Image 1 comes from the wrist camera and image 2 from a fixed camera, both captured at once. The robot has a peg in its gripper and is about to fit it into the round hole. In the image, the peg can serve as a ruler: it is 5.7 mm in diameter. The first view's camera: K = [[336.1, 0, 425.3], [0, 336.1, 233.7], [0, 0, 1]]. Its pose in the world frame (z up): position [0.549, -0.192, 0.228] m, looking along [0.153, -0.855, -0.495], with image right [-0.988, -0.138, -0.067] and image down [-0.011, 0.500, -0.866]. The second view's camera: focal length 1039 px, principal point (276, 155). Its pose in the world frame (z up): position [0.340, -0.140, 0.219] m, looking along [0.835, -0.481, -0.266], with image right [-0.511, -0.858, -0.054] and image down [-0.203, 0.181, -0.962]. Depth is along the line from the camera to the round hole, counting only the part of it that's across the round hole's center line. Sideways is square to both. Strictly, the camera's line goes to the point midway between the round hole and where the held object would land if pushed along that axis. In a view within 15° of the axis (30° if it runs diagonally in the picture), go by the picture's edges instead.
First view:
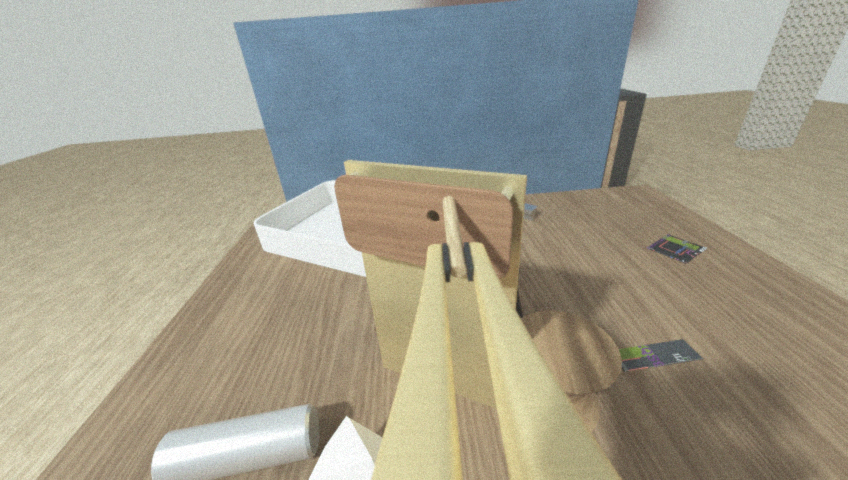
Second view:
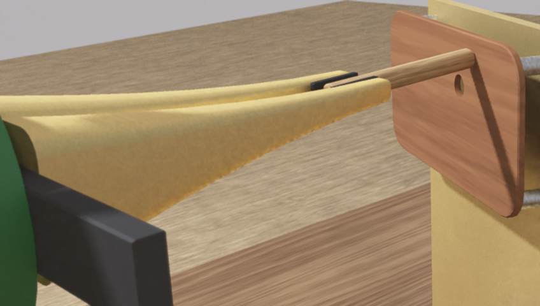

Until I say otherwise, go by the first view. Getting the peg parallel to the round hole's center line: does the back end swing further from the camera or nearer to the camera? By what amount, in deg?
Further, 16 degrees
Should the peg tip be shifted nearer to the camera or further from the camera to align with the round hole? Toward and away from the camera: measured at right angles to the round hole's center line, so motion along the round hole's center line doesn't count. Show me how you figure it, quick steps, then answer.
The first view: tip at (448, 201), round hole at (433, 216)
The second view: tip at (467, 58), round hole at (459, 86)
Let g be the gap along the axis, d the offset away from the first view's camera, and s the offset to the right in the first view
s ≈ 0.5 mm
In the first view it looks -10.0 mm out along the axis: 0.59 g + 0.8 d = -10.0
In the second view it looks -3.1 mm out along the axis: 0.92 g + 0.31 d - 0.23 s = -3.1
Solving: g = 1.3 mm, d = -13.4 mm
Answer: Further
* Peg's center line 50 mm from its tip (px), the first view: (458, 267)
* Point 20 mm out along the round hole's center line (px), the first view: (414, 236)
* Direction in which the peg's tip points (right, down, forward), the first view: [0.00, -0.52, 0.85]
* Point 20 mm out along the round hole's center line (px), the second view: (394, 93)
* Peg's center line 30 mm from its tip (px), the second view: (391, 78)
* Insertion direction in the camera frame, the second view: [0.97, -0.11, 0.21]
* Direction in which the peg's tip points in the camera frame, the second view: [0.78, -0.23, 0.59]
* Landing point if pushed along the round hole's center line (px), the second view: (471, 57)
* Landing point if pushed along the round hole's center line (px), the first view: (449, 200)
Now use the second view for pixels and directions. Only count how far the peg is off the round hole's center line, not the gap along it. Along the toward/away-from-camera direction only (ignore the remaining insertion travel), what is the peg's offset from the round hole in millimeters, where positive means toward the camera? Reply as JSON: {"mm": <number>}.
{"mm": 10.9}
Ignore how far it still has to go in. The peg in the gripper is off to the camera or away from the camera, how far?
To the camera, 10.9 mm.
